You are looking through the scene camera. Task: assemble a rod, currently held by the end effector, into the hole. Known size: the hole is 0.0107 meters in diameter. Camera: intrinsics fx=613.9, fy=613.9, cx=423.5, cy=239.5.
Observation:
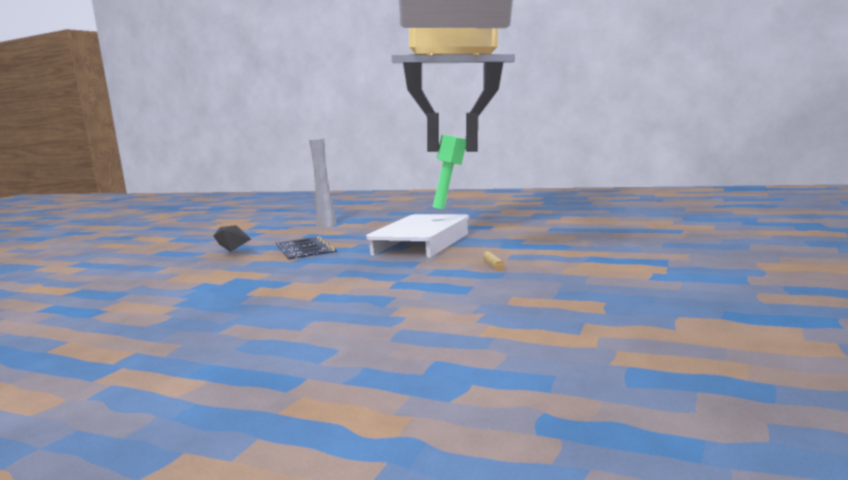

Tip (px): (438, 207)
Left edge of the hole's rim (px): (431, 220)
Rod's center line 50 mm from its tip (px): (452, 145)
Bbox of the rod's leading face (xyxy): [432, 206, 444, 209]
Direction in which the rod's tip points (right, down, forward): [-0.21, 0.97, 0.14]
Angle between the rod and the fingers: 13.3°
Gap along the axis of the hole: 11.5 mm
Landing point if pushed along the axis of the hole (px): (439, 222)
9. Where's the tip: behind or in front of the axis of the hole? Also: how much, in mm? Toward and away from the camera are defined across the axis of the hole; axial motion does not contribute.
Unclear from this view: somewhere between 25.0 mm in front and 7.0 mm in front. A closer look or another angle would help.
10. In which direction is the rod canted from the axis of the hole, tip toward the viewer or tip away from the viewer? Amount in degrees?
Toward, 4.5°
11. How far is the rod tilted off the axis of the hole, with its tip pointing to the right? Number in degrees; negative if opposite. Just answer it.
-16.7
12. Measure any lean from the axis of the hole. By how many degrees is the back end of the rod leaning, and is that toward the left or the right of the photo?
16.7°, toward the right.
